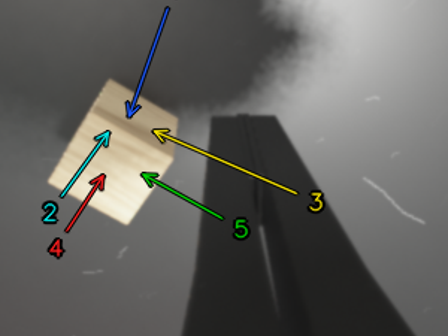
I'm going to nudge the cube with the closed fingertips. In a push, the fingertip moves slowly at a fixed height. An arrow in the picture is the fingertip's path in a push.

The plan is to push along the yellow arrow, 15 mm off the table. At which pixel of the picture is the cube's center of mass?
[117, 148]

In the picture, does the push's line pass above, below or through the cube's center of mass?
Above it

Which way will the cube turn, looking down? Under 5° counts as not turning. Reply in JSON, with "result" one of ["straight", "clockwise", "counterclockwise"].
{"result": "counterclockwise"}
